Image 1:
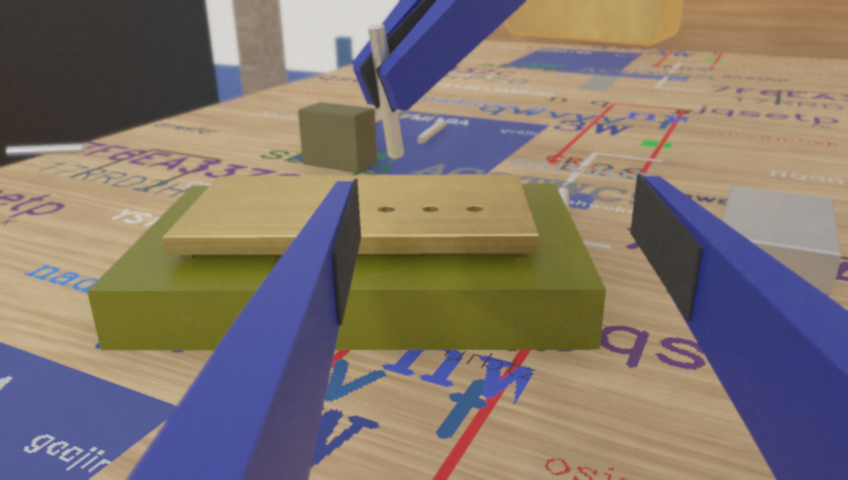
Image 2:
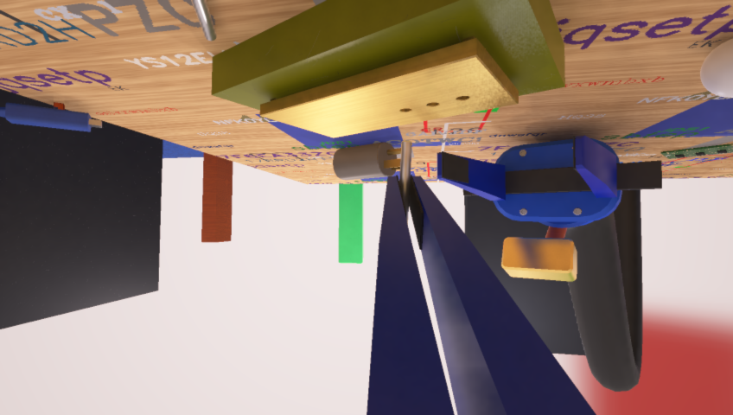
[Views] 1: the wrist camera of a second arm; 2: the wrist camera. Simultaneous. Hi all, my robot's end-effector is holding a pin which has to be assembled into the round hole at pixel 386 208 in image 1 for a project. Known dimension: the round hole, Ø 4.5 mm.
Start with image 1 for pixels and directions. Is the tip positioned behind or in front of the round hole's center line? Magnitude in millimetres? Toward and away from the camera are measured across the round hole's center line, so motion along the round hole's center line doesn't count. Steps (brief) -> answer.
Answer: Image 1: tip at [396, 156], round hole at [386, 208]
Image 2: tip at [406, 140], round hole at [405, 110]
Let g be the gap along the axis, d the offset away from image 1's camera, and s the offset to the right in image 1
s ≈ 3.0 mm
In image 1 it looks 13.6 mm out along the axis: 0.93 g + 0.36 d = 13.6
In image 2 it looks 11.0 mm out along the axis: 0.95 g - 0.25 d - 0.17 s = 11.0
Solving: g = 13.1 mm, d = 3.9 mm
So: 3.9 mm behind
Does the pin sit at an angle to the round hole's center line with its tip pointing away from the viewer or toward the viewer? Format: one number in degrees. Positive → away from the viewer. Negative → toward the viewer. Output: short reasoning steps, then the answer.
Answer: If it were straight, the pin would be seen about 73° from end-on
It's seen about 69° from end-on
Its tail end leans 73 - 69 = 4° toward the viewer, so its tip points away from the viewer
So: 4
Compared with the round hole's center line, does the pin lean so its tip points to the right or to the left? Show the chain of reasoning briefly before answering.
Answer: Tip at [396, 156]
30 mm back along its center line: [378, 40]
If it were straight, that would be at [392, 37]
The difference has a component of 14.4 px to the left
At about 4.14 px/mm, that's 14.4 / 4.14 = 3.5 mm
Its tail end leans asin(3.5 / 30) = 7° that way, so its tip points to the right
So: right
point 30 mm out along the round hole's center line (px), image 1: [382, 94]
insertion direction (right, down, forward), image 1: [0.01, 0.92, 0.40]
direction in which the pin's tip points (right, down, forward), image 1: [0.12, 0.87, 0.48]
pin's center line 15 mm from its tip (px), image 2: [404, 180]
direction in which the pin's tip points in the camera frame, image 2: [0.04, -0.99, -0.09]
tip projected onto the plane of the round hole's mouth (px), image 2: [406, 106]
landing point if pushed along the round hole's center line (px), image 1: [397, 203]
